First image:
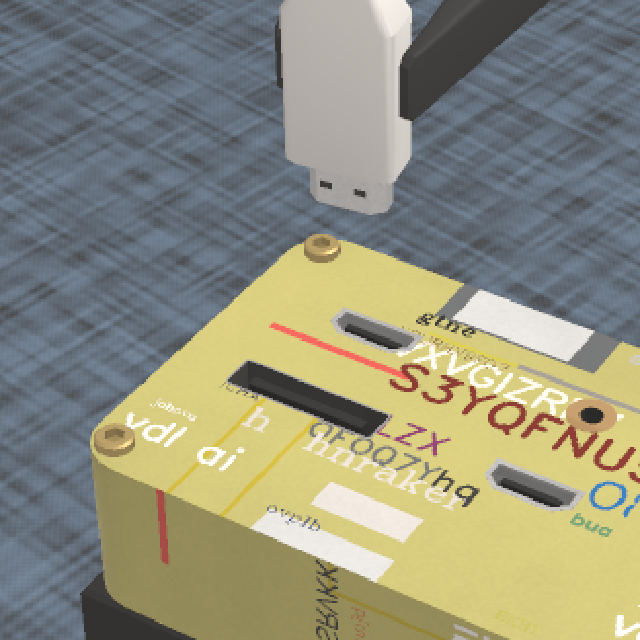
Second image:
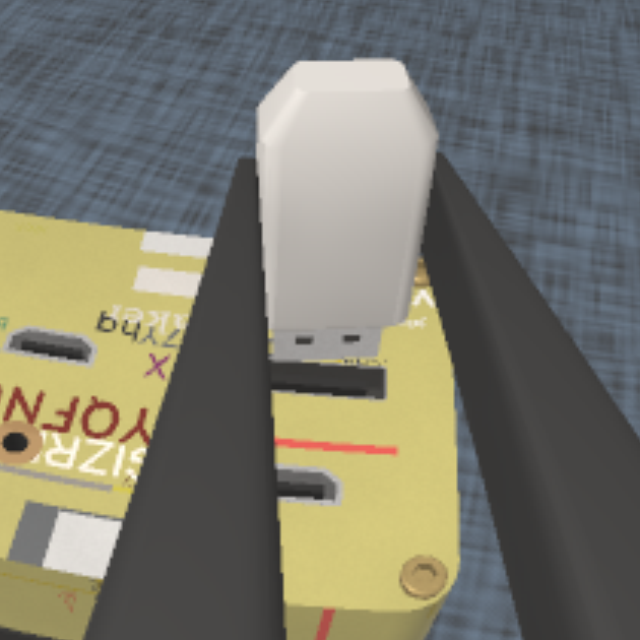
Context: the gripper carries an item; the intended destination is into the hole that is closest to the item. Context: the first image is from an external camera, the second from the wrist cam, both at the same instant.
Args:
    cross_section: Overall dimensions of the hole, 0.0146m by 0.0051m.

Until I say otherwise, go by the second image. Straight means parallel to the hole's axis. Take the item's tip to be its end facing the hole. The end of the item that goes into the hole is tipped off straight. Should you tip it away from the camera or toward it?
away
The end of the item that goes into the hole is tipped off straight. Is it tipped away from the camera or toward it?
toward
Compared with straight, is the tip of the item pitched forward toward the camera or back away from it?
The tip is pitched forward toward the camera.
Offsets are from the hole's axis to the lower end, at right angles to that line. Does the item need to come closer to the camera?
Yes.
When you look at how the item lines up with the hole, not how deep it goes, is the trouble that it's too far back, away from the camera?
Yes
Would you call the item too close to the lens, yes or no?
No
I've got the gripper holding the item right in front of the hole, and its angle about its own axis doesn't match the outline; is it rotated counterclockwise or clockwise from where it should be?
It's rotated 8° counterclockwise from where it should be.
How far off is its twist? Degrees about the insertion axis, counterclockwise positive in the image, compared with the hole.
+8
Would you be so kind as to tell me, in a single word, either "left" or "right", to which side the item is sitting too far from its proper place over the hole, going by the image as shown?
right
